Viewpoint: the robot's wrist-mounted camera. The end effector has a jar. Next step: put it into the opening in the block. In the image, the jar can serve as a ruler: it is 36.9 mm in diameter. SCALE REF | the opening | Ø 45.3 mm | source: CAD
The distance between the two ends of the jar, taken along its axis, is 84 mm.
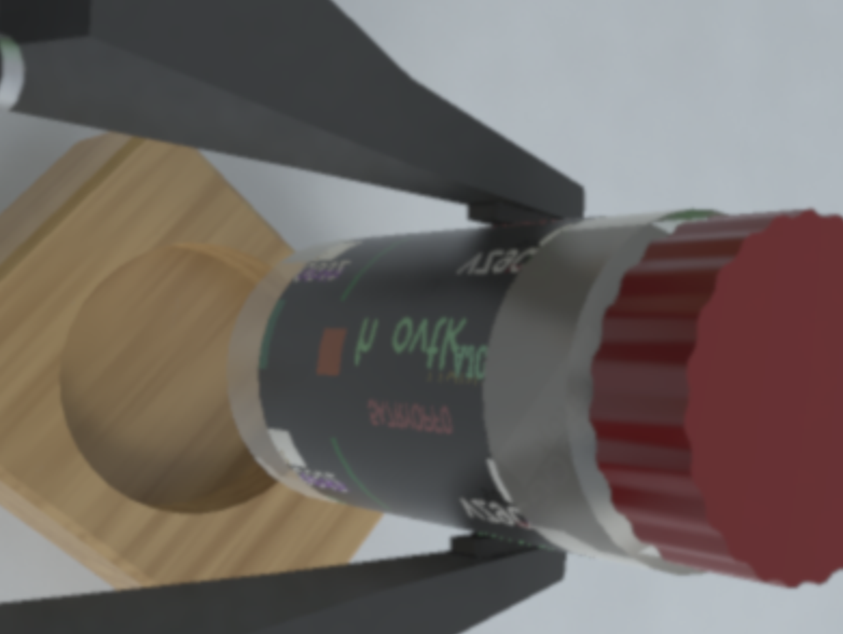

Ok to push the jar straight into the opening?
Yes. It's lined up and straight, so push it straight in.
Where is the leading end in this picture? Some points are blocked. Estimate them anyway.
[345, 370]
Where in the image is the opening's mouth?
[204, 378]
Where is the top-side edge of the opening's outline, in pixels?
[215, 244]
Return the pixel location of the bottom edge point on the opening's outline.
[193, 514]
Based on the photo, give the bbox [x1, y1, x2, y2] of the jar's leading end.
[234, 255, 442, 485]
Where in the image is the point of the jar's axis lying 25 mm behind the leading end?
[446, 376]
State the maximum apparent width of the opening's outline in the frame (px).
272
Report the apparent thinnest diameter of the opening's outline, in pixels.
265
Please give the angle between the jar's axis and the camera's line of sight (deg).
29.9
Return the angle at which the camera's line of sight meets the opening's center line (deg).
23.9
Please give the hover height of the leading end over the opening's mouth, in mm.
43
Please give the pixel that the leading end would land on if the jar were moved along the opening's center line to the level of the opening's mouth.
[213, 362]
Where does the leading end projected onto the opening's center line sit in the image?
[336, 390]
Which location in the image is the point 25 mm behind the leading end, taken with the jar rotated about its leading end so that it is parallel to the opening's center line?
[446, 376]
